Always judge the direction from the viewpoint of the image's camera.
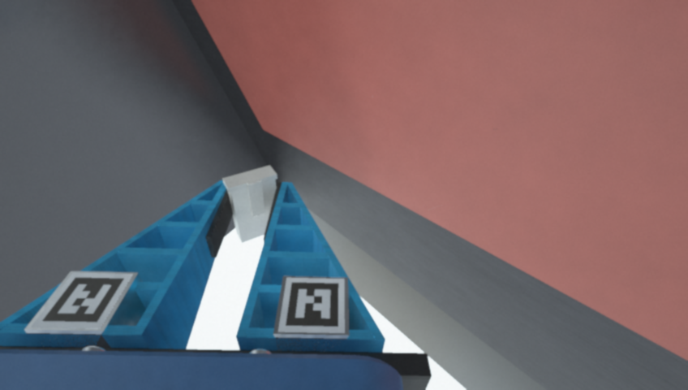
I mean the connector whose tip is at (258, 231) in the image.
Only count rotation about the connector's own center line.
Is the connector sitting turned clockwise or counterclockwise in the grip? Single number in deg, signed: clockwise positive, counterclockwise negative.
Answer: -31.6
